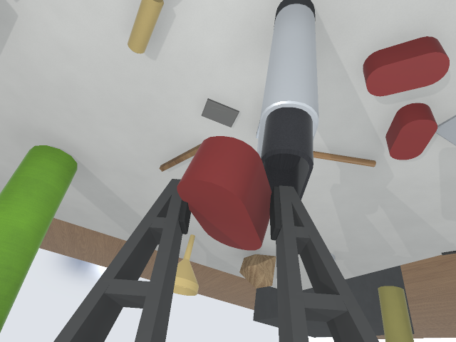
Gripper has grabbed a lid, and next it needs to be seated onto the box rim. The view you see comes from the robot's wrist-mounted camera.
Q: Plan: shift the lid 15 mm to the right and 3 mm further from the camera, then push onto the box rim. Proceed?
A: Not yet. Tilt the lid's rear end 10° to the right, pivoting on its leading end. Turn it 17° clockwise, as seen from its rear end. Then make that move, and push it straight on.

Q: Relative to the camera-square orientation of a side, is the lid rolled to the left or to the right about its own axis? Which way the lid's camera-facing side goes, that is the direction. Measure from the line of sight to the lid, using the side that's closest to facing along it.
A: Left

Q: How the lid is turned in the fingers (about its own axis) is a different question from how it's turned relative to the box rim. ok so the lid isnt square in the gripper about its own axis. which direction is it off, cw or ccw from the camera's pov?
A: ccw

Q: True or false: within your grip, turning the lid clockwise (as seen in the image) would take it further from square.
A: False
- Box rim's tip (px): (282, 182)
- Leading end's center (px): (239, 178)
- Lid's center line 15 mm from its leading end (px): (223, 215)
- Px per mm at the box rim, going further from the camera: 1.7
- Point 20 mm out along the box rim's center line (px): (278, 236)
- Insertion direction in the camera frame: [0.17, -0.78, 0.60]
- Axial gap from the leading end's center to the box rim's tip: 2 mm
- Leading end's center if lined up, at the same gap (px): (281, 188)
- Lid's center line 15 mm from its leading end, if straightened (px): (231, 217)
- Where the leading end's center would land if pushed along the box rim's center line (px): (240, 172)
